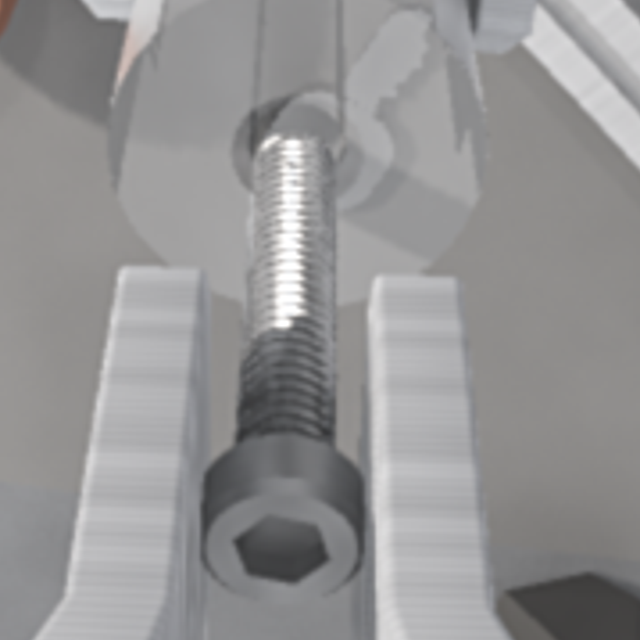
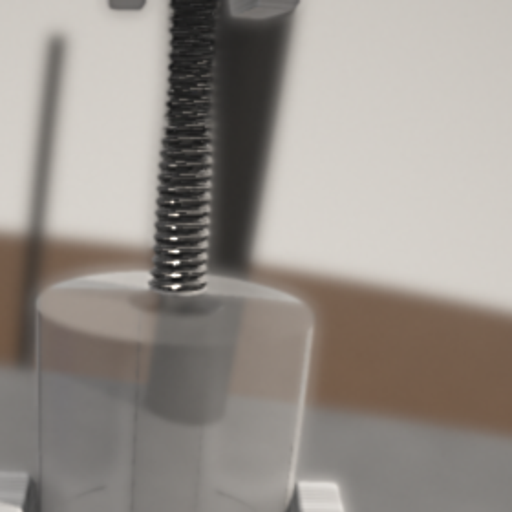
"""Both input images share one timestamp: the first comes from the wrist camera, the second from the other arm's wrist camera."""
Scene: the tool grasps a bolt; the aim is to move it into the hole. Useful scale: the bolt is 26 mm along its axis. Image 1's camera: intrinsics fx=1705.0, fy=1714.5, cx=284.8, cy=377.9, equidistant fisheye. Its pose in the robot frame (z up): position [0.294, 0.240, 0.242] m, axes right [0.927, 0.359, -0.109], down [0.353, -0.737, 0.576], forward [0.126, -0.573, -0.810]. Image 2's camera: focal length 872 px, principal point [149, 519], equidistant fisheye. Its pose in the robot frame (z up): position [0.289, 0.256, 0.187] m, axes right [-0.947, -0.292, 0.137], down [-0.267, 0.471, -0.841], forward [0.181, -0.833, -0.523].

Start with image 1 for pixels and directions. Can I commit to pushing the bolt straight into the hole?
Yes. It's lined up and straight, so push it straight in.
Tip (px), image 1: [294, 165]
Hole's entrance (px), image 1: [297, 153]
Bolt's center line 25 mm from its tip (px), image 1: [282, 530]
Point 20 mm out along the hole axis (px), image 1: [289, 422]
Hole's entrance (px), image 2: [175, 301]
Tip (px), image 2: [177, 290]
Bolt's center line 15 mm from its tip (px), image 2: [191, 60]
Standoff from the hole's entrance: 0.7 mm
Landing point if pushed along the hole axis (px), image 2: [177, 301]
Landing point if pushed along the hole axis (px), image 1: [294, 157]
